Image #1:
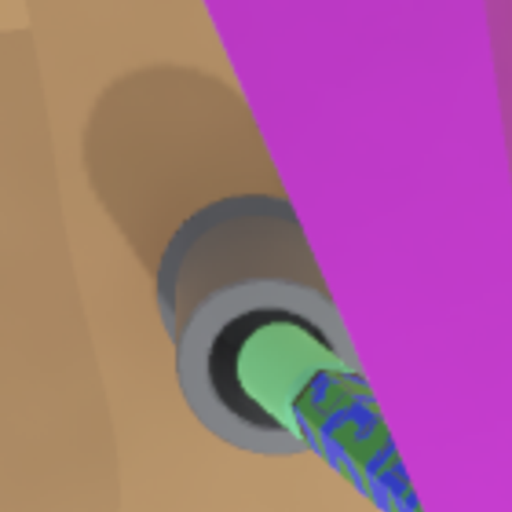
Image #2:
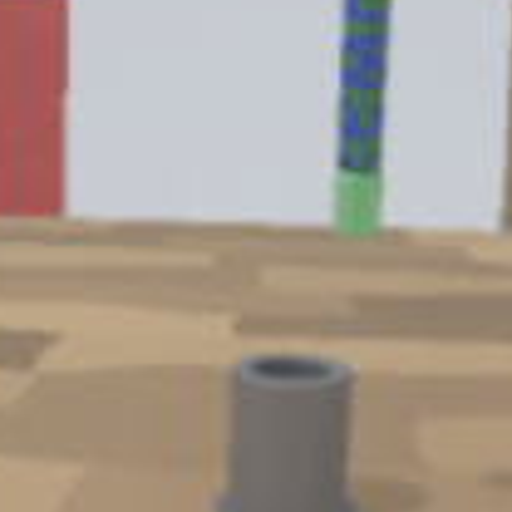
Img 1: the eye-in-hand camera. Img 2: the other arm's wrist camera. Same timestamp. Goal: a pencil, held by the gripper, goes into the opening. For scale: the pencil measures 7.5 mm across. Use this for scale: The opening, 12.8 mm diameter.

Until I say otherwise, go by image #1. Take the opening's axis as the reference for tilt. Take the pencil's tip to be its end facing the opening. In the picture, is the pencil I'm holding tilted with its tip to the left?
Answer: Yes

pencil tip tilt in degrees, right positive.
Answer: -22

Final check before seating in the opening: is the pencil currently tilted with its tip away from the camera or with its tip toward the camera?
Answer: It is tilted with its tip 4° toward the camera.

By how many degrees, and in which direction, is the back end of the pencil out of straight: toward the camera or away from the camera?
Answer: 4°, away from the camera

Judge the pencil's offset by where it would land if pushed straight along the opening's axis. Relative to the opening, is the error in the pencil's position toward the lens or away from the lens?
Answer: Toward the lens

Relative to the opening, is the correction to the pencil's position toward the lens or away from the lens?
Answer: Away from the lens

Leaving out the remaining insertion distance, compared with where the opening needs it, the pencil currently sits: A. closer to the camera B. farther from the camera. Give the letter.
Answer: A
